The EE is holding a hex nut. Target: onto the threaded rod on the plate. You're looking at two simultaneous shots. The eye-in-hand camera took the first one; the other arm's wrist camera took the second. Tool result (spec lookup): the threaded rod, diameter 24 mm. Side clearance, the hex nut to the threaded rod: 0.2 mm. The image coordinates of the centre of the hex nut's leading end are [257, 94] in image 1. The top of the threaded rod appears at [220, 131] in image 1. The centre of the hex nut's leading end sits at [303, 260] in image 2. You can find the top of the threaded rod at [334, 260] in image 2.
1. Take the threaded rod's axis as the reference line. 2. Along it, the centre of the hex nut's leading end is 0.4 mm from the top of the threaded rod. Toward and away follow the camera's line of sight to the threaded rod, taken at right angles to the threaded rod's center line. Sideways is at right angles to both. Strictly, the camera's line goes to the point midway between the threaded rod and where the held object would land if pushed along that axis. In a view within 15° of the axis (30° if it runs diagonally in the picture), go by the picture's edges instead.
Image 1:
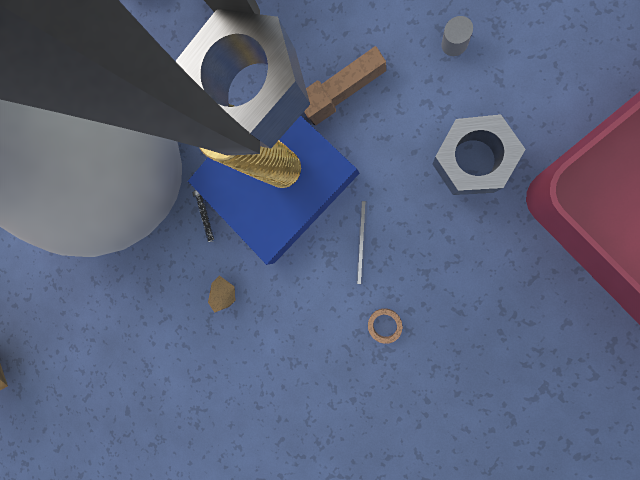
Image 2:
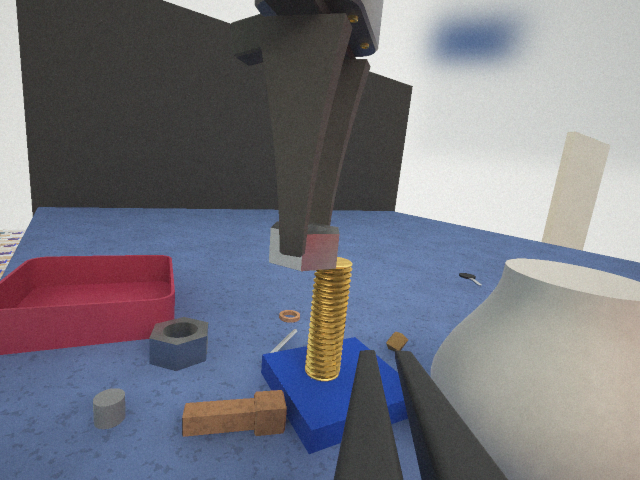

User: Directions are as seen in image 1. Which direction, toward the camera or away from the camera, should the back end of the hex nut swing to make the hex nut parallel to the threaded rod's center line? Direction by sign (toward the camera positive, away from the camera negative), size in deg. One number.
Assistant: 0
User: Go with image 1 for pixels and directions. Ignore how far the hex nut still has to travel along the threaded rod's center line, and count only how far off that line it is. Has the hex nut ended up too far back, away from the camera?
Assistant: No
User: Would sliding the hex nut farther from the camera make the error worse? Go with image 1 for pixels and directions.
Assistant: No
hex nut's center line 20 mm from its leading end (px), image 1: [233, 70]
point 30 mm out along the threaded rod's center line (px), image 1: [173, 103]
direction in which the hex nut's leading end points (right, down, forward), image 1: [0.21, 0.00, 0.98]
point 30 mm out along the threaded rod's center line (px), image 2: [339, 213]
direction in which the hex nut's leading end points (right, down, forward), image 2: [-0.09, 0.98, 0.20]
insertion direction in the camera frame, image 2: [-0.10, 0.97, 0.20]
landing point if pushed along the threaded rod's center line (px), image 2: [303, 261]
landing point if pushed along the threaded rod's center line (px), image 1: [257, 95]
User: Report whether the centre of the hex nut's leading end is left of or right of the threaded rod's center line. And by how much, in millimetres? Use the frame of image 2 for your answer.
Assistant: left, 18.6 mm
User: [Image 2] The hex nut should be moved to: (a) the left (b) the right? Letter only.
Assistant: b
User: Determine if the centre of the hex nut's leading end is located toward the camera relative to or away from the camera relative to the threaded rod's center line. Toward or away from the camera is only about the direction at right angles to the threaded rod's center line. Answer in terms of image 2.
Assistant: toward
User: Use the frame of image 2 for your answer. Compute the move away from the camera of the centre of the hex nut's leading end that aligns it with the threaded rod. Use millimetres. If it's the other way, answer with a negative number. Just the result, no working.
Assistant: 8.5
